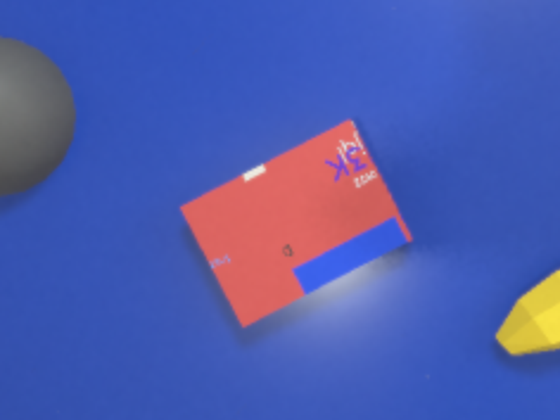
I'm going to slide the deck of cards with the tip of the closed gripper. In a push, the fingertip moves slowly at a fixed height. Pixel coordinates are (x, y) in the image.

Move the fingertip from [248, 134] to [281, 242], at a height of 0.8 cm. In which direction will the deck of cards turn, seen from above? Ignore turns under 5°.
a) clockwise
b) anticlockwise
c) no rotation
b
